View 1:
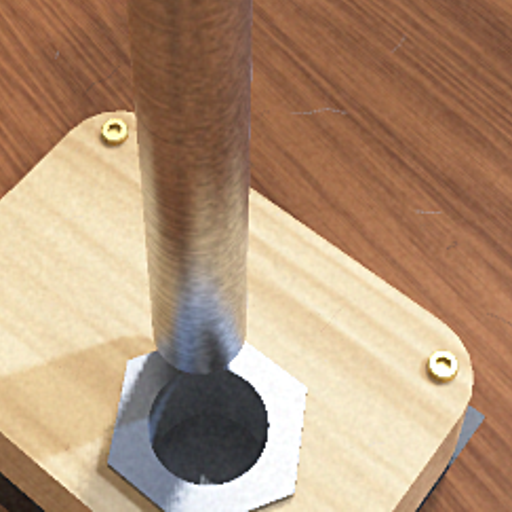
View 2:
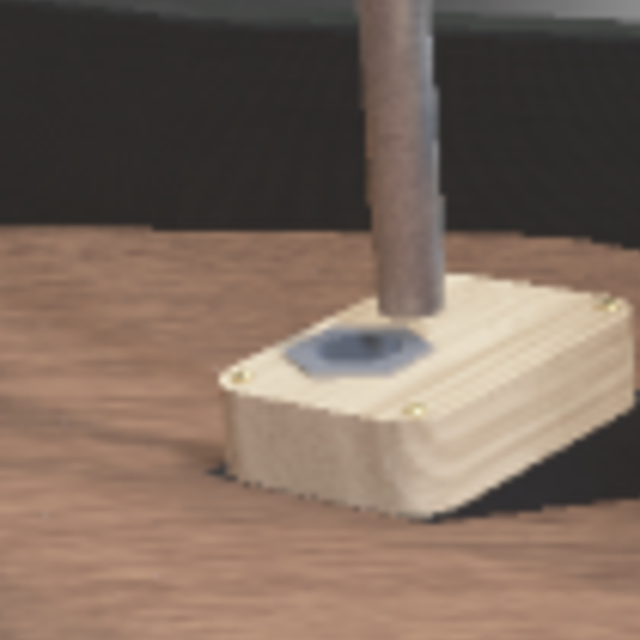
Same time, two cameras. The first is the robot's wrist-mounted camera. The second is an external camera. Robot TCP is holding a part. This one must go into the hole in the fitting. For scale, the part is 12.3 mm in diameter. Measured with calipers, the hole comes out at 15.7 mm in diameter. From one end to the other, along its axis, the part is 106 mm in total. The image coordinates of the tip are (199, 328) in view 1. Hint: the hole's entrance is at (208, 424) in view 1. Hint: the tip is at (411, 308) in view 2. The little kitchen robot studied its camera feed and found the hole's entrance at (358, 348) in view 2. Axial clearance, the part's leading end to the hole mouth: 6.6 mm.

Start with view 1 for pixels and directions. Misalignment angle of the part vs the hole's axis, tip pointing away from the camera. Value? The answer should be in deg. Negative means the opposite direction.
-0.7
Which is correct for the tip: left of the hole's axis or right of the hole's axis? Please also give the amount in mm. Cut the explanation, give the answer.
Left, 1 mm
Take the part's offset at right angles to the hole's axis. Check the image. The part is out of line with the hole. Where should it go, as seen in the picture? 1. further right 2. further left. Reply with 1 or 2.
1
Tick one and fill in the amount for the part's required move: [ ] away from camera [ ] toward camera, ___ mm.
Toward camera, 10 mm
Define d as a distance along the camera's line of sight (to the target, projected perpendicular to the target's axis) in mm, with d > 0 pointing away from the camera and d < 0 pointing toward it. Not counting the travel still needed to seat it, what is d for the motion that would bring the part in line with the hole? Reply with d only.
-10
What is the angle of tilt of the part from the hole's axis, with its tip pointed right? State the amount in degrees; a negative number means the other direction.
+0.4
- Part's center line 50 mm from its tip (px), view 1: (192, 111)
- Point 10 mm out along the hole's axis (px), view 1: (208, 392)
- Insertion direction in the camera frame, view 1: [0.01, 0.65, 0.76]
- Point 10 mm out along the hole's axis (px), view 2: (354, 298)
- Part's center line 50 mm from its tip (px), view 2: (395, 48)
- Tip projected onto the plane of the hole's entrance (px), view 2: (414, 341)
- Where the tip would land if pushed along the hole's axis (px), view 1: (199, 351)
